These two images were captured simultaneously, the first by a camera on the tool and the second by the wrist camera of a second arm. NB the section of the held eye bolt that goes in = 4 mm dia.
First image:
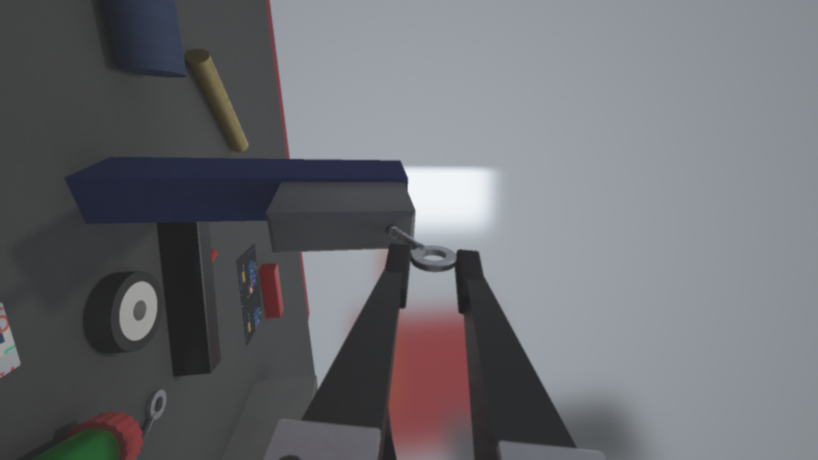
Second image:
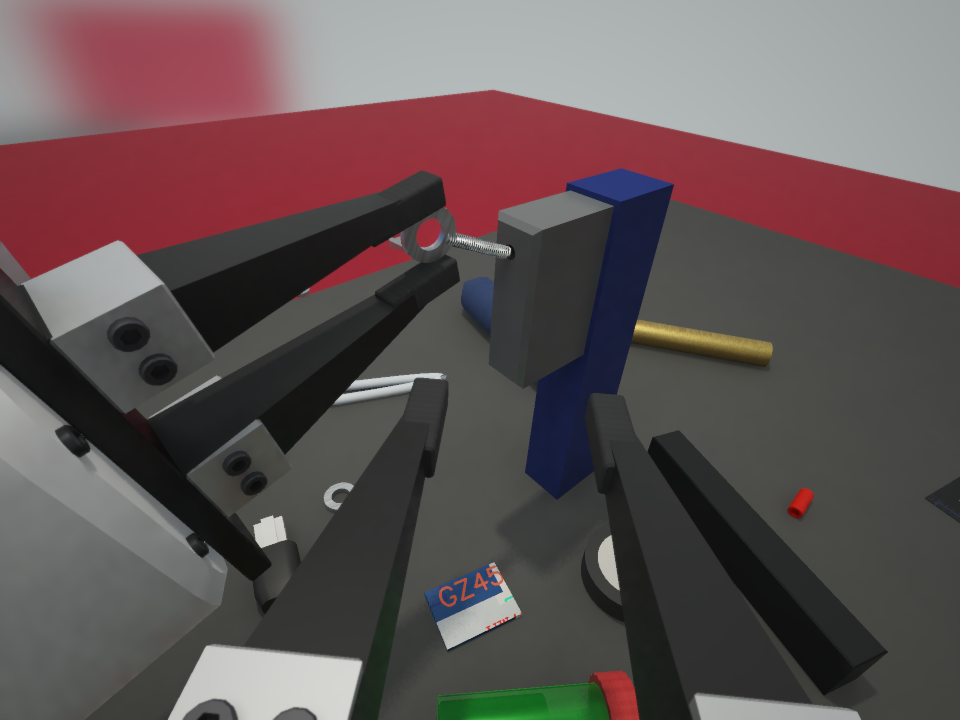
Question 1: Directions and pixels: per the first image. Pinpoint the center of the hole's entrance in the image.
(391, 230)
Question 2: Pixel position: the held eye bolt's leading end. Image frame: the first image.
(391, 230)
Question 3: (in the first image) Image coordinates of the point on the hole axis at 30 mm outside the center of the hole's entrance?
(401, 273)
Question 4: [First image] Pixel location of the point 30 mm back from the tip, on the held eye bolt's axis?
(435, 259)
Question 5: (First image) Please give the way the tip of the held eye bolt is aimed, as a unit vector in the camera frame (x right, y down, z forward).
[-0.54, -0.32, 0.78]
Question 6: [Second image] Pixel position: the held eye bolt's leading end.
(506, 252)
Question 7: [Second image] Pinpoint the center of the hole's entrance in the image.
(509, 252)
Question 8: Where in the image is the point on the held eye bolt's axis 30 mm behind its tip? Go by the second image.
(425, 232)
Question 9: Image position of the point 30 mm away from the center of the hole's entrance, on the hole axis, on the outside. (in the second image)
(429, 280)
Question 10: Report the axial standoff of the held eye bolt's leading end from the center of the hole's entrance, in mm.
0.9 mm
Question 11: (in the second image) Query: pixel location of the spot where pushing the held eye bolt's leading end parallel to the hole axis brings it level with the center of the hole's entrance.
(508, 252)
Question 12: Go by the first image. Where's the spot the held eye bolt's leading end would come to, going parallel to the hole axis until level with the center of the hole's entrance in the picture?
(391, 229)
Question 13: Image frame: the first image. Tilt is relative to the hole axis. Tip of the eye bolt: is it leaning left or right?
Left.
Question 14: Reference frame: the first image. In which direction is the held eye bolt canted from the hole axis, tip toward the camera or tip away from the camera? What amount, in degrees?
Away, 2°
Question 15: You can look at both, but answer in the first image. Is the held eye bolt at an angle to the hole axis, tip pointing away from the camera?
Yes
